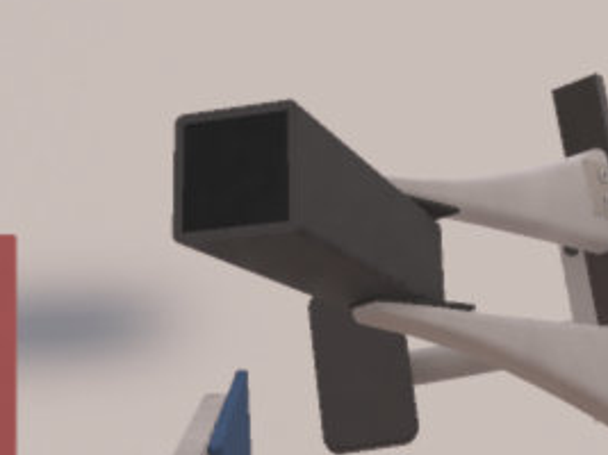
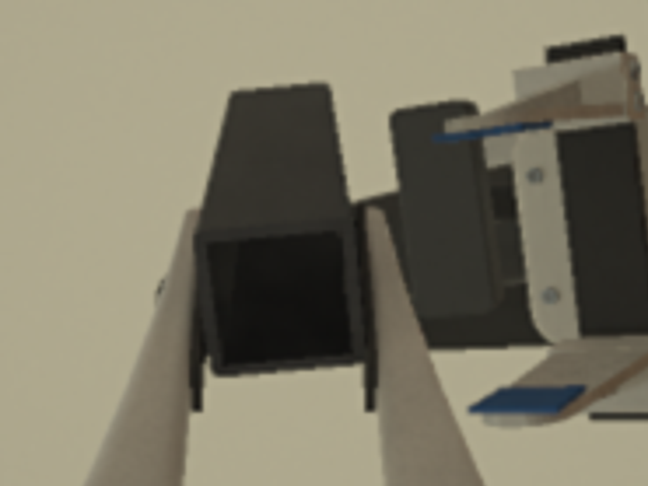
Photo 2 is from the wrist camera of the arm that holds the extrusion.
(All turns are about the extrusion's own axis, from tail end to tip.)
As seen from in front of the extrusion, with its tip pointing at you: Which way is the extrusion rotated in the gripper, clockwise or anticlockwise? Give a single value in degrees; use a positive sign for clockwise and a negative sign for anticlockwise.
6

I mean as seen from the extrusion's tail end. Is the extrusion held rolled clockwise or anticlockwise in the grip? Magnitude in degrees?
6° anticlockwise
